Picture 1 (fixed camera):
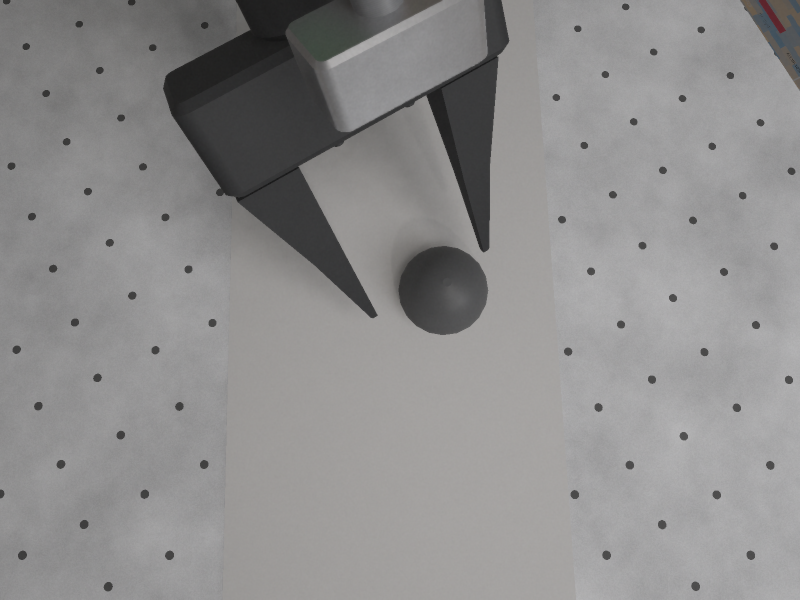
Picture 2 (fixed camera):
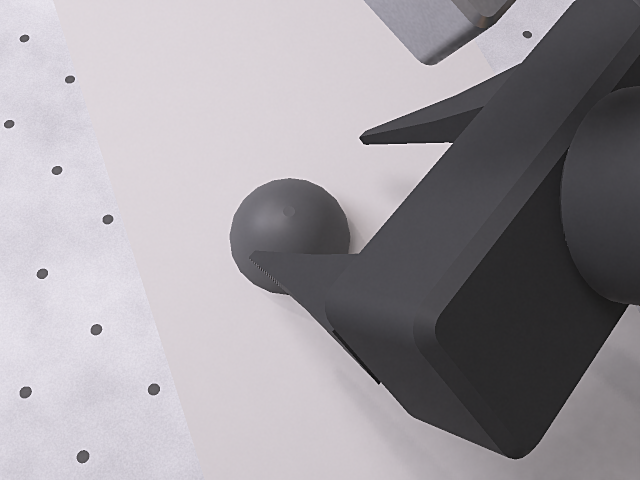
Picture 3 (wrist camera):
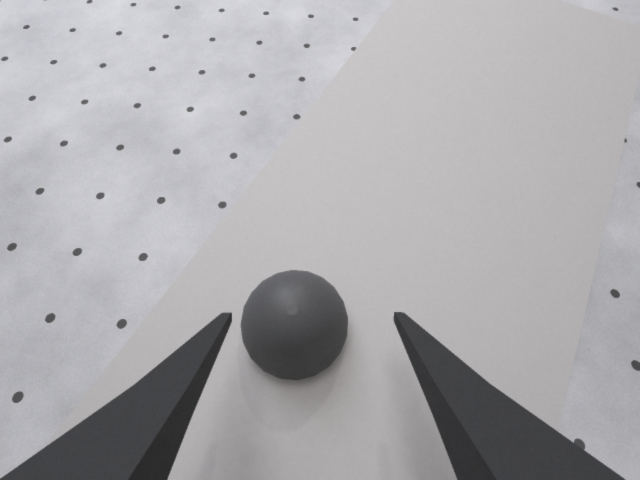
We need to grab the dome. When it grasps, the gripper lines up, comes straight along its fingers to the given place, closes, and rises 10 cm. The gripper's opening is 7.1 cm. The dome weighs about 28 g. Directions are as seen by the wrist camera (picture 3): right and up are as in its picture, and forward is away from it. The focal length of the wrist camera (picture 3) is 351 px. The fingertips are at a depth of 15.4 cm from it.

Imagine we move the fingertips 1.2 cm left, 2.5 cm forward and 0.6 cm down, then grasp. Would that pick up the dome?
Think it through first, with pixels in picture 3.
Open fingertips: [220, 317] and [359, 316]
Their height above the table: 0.9 cm
Way in: clear.
The fingers overlap it by 2.2 cm from their tips.
Width at the pads: 5.3 cm
Once gripped, the pads press on it about 15° from head-on.
Weight: about 28 g
Center of mass: [294, 318]
The pads can hold that.
Answer: Yes.
